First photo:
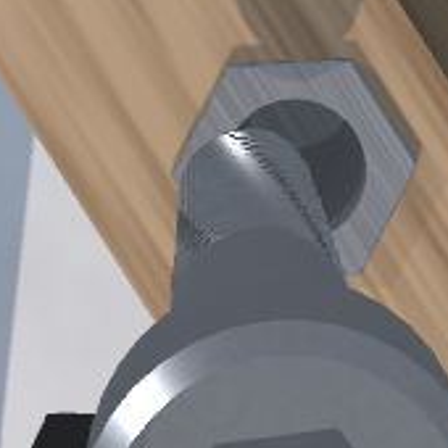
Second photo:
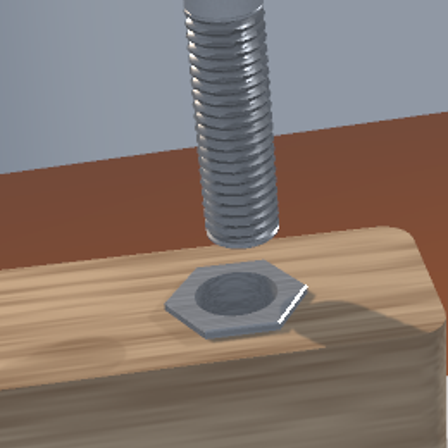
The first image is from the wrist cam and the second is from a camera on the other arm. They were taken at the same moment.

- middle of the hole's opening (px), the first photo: (294, 170)
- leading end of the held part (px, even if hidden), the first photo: (246, 195)
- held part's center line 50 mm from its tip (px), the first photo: (260, 312)
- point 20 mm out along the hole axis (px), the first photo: (293, 207)
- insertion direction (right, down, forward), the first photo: [0.00, 0.01, 1.00]
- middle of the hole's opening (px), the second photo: (236, 293)
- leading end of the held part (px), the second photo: (243, 230)
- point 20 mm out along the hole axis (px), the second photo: (230, 209)
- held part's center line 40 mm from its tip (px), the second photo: (228, 59)
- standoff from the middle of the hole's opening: 12.3 mm
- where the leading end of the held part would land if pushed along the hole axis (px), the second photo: (246, 280)
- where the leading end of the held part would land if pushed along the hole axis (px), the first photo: (249, 173)
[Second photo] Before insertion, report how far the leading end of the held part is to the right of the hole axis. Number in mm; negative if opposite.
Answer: 2.3
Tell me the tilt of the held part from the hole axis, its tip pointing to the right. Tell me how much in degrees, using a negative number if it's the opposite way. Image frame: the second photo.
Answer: 1
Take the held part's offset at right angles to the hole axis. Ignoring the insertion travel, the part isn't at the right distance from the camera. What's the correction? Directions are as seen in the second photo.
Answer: Bring it closer to the camera.
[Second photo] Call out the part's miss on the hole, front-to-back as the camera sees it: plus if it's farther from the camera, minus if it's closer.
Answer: +4.9 mm
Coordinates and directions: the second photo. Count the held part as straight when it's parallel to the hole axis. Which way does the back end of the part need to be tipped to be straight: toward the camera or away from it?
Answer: The back end needs to be tipped away from the camera.
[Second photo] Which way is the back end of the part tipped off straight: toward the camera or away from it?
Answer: The back end is tipped toward the camera.
